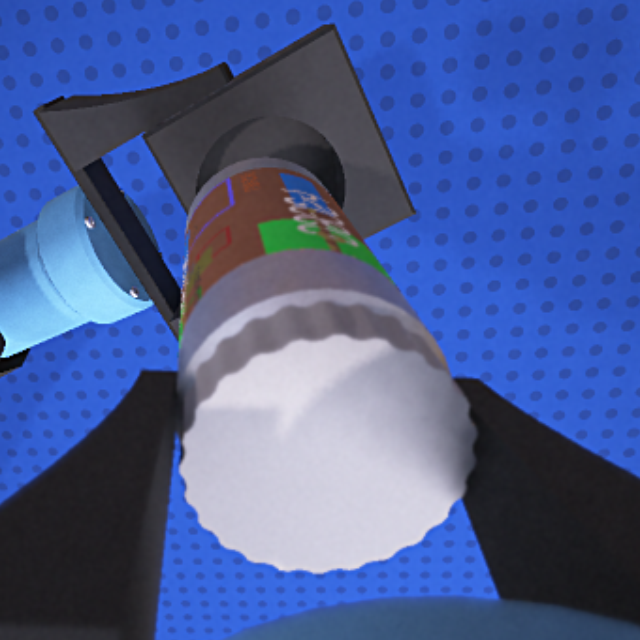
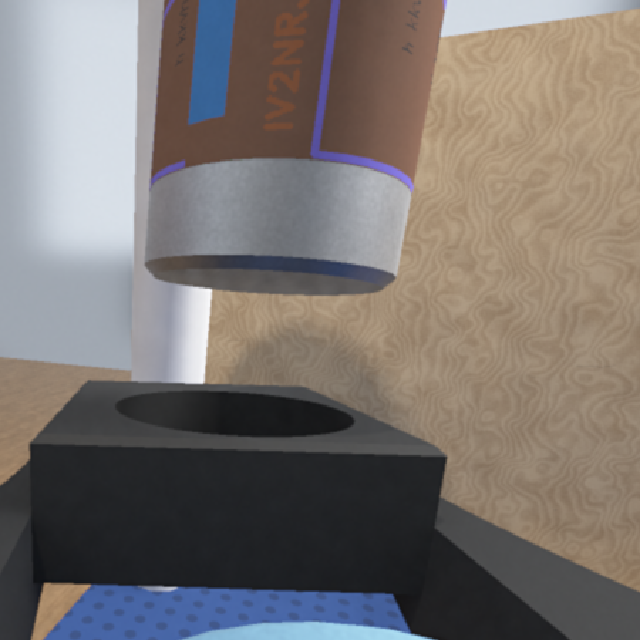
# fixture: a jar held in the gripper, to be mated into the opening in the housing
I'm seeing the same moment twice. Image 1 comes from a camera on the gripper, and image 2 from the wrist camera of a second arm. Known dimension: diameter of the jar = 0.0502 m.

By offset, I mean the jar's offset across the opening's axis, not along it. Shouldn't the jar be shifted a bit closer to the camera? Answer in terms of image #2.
No
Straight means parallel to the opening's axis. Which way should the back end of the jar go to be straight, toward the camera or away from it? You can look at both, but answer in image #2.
Toward the camera, by 2°.
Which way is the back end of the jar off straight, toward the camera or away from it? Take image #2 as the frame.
Away from the camera, by 2°.
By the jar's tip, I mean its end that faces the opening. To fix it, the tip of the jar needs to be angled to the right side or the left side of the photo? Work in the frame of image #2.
It needs to be angled to the right side.
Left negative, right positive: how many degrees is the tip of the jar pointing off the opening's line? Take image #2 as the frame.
-3°
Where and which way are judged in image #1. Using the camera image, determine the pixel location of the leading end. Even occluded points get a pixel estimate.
[261, 232]
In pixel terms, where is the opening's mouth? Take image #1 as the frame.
[270, 193]
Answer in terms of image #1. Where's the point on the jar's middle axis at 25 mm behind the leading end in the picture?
[268, 259]
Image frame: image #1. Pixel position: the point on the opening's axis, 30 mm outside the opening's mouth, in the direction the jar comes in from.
[275, 214]
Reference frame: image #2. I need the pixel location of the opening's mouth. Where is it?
[229, 408]
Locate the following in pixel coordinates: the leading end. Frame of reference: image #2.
[261, 284]
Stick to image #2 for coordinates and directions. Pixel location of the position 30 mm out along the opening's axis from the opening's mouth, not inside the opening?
[239, 277]
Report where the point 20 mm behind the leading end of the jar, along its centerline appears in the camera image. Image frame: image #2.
[274, 181]
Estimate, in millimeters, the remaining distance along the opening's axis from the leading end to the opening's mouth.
28.1 mm
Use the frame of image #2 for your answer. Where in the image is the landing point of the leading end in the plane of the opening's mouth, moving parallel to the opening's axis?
[251, 415]
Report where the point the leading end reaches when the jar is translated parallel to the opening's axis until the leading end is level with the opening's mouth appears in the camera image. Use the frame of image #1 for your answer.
[257, 211]
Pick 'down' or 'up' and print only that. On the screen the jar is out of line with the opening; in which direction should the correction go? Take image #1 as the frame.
up
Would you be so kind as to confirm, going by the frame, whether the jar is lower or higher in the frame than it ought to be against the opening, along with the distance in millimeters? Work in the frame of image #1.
Lower, 6.6 mm
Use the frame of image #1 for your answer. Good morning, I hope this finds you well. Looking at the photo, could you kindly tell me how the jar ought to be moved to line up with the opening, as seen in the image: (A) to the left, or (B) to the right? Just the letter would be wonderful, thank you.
B
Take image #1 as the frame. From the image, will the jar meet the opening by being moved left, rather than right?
No
